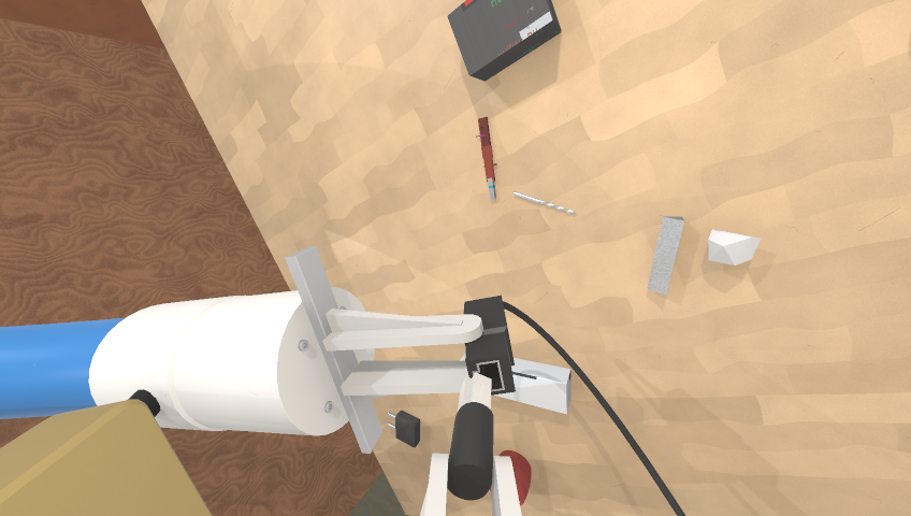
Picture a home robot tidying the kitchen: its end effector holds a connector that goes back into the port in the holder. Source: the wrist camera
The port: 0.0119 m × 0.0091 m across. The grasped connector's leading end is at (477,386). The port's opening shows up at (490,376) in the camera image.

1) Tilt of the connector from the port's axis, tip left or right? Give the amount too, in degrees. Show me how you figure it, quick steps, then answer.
Tip at (477,386)
30 mm back along its center line: (470,458)
If it were straight, that would be at (477,458)
The difference has a component of 6.8 px left
At about 3.47 px/mm, that's 6.8 / 3.47 = 2.0 mm
Its rear end leans asin(2.0 / 30) = 4° that way, so its tip points right
So: 4° right

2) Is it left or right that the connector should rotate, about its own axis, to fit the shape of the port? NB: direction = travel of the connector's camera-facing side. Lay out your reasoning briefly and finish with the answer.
Across its tip, its midline runs from (466,381) to (487,391)
Matched to the port, that would run from (465,387) to (488,385)
So it's rolled about 35° right
So: left

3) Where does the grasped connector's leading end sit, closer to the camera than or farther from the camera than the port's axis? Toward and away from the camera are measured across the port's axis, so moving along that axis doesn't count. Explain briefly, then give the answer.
Tip at (477,386), port at (490,376)
Gap along the axis ≈ 1.5 mm
Pushed straight in, it lands at (477,383)
Its miss has a component of 6.9 px farther from the camera
Scale that way ≈ 2.2 px/mm
Offset = 6.9 / 2.2 = 3.1 mm
So: farther

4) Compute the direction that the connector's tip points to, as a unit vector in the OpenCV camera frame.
[0.12, -0.31, 0.94]
